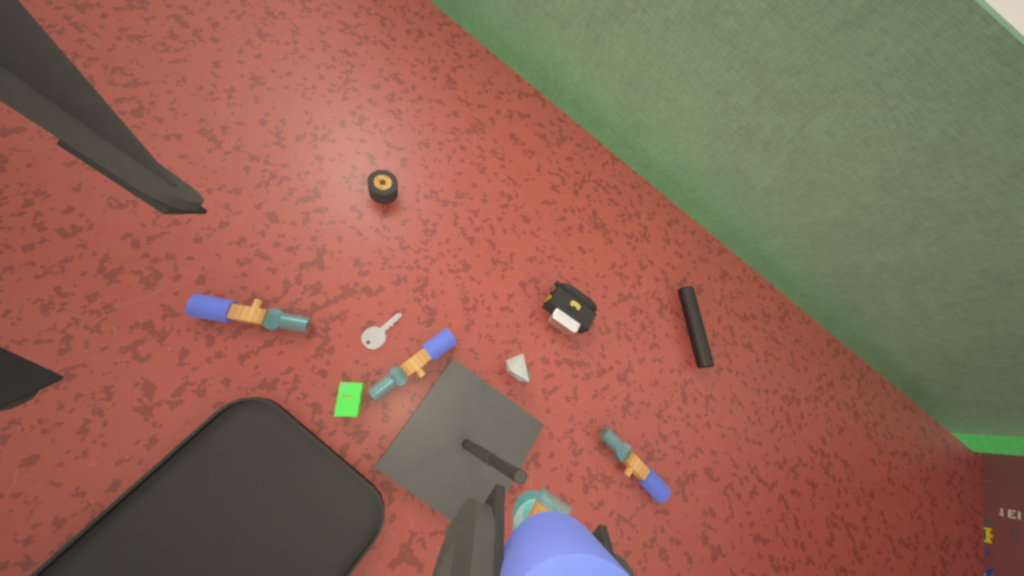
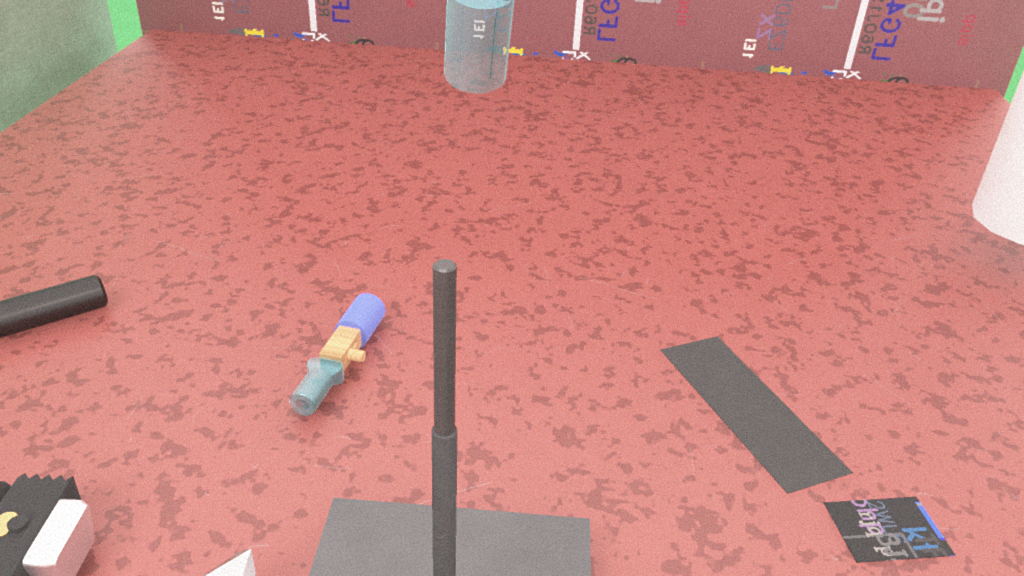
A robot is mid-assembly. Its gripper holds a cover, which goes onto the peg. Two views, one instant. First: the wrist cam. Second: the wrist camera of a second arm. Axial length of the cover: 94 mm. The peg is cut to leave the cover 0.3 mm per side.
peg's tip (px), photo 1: (521, 477)
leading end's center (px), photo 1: (533, 514)
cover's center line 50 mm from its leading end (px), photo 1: (546, 553)
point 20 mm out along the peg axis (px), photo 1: (534, 485)
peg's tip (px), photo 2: (444, 264)
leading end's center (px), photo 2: (475, 74)
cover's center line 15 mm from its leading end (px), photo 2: (479, 20)
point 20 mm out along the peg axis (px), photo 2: (444, 203)
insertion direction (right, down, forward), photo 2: [-0.04, 0.83, 0.55]
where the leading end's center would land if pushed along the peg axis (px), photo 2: (470, 292)
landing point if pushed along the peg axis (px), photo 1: (491, 479)

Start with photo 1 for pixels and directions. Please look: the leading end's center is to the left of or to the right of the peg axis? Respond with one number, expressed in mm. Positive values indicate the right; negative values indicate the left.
-16.2

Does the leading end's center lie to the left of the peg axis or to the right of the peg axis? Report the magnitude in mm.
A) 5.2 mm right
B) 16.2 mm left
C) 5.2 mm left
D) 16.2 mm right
B

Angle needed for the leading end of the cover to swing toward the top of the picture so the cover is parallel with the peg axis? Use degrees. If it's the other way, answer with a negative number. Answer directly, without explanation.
6

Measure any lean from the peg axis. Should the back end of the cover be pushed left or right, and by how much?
Right, 17°

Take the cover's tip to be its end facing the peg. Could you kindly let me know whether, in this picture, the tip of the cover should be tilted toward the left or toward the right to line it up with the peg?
The tip should be tilted toward the left.
